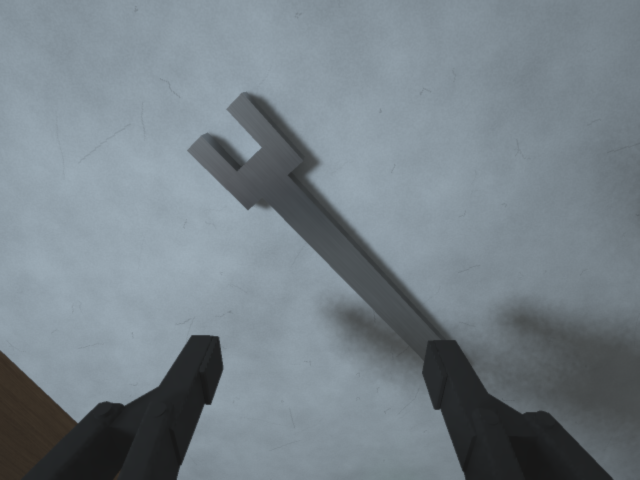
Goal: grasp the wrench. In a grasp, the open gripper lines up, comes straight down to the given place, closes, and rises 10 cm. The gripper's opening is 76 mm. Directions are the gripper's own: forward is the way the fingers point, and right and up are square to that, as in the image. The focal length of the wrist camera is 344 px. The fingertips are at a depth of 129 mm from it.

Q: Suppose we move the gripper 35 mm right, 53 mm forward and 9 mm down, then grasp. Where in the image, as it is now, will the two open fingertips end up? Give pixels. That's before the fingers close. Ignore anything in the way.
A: (317, 294) and (462, 296)

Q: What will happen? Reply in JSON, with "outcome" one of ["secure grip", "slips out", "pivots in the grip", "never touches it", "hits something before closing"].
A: {"outcome": "secure grip"}

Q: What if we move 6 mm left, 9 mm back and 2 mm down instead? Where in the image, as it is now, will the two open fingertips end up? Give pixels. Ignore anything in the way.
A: (198, 374) and (413, 379)

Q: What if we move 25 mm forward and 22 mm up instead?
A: (232, 268) and (416, 272)

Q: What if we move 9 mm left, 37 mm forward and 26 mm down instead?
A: (229, 337) and (379, 340)

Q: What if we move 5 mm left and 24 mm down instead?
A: (215, 397) and (402, 401)

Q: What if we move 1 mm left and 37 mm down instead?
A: (229, 419) and (410, 423)

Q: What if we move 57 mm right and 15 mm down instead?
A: (369, 384) and (563, 388)

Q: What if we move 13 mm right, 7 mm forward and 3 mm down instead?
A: (259, 345) and (451, 349)
